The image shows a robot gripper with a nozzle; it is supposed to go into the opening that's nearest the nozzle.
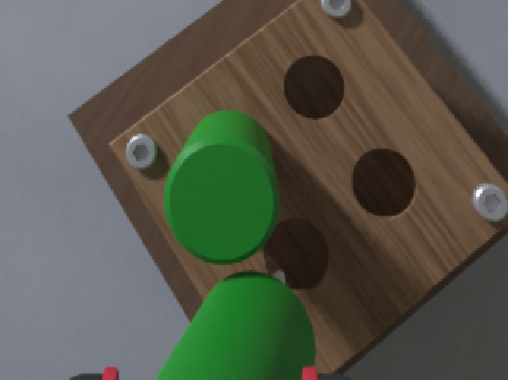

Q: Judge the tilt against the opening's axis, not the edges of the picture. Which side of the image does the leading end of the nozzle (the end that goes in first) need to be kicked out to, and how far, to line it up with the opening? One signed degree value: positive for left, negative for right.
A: 11.0°
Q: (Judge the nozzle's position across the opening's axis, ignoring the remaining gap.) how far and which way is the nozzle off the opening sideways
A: 4 mm left
